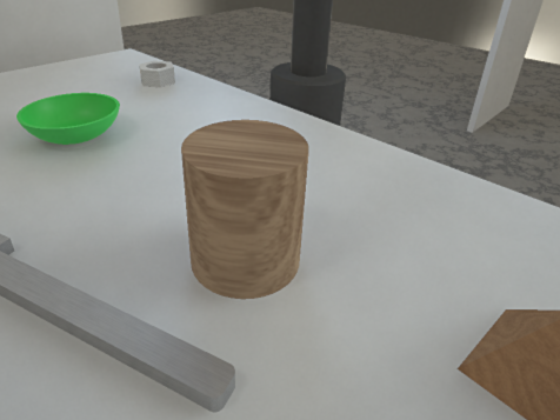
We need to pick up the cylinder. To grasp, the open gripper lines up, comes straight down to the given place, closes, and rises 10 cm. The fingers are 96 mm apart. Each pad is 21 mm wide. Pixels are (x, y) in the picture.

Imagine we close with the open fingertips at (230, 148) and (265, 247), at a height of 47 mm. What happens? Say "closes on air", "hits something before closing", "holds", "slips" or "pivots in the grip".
holds
